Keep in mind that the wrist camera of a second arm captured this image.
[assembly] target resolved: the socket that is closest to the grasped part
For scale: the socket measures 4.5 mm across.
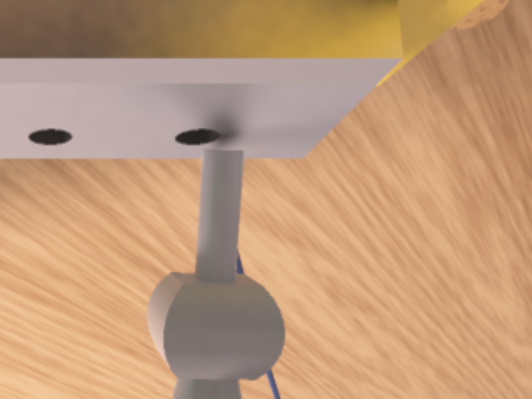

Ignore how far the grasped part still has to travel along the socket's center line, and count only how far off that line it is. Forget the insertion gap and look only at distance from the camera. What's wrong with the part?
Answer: Too far from the camera.
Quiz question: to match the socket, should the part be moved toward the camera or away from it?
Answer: Toward it
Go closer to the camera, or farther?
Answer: Closer.
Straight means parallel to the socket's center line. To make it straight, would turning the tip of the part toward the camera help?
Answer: No
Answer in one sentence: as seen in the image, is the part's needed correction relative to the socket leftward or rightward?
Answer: Its needed correction is leftward.
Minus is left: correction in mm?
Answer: -2.5 mm
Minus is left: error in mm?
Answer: 2.5 mm
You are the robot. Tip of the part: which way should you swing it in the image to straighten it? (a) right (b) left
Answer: b
